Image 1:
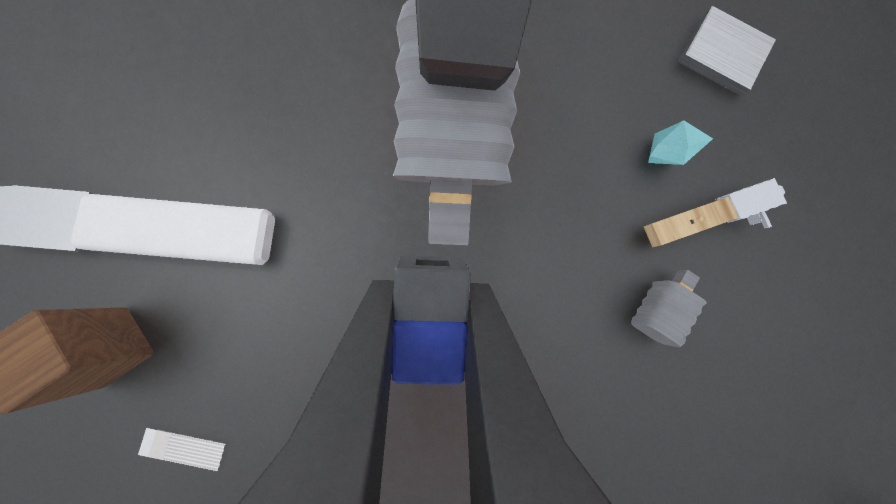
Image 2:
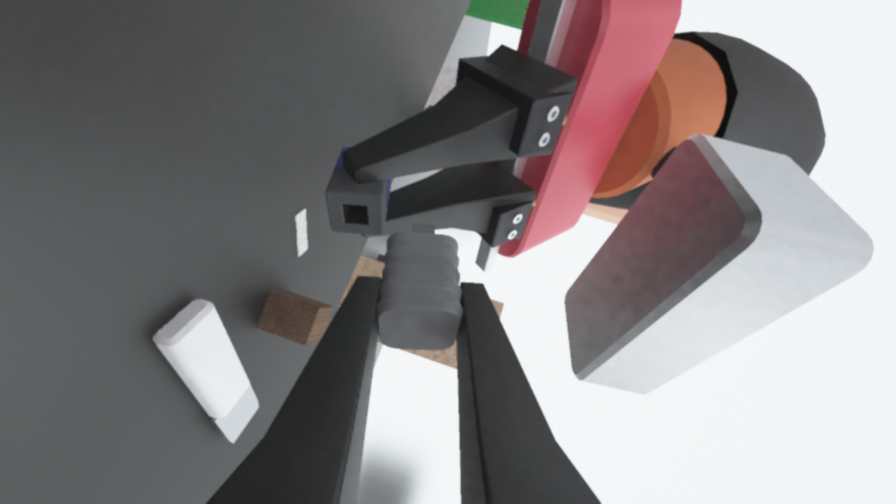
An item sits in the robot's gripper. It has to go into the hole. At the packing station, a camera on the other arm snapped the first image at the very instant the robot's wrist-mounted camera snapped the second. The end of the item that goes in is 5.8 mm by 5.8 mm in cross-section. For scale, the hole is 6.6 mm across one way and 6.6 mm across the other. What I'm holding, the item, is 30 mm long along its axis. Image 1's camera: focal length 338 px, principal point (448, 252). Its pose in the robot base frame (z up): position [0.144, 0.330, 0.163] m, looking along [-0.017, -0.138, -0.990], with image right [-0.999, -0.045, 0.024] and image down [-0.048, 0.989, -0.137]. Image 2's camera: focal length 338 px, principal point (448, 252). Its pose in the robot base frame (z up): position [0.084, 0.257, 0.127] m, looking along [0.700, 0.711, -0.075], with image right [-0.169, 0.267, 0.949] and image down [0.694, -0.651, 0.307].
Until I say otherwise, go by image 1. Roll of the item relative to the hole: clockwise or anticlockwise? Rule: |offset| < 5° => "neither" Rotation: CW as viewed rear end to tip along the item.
neither
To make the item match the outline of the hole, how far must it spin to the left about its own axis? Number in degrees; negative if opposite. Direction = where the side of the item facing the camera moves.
0
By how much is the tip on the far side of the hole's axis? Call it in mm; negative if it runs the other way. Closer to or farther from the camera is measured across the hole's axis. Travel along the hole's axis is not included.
-18.5
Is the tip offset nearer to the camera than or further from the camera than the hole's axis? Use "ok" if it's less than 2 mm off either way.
nearer
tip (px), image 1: (447, 242)
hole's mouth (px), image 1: (432, 262)
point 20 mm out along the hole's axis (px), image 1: (436, 164)
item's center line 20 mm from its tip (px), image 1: (454, 103)
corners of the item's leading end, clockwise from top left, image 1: (428, 238), (463, 240), (468, 245), (428, 243)
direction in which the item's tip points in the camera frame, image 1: [-0.05, 0.99, 0.16]
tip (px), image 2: (423, 232)
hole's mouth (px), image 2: (355, 214)
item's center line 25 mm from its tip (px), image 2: (419, 312)
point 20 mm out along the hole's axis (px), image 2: (340, 269)
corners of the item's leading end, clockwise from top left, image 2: (412, 222), (435, 224), (433, 240), (411, 239)
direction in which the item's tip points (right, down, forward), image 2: [-0.02, -0.71, 0.70]
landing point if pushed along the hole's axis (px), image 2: (423, 215)
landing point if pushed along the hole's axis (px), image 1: (444, 285)
